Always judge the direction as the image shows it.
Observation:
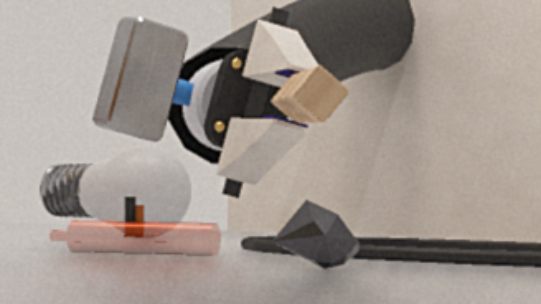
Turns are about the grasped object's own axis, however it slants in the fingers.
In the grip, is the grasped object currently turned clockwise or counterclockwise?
clockwise
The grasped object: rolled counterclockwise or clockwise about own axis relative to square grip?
clockwise
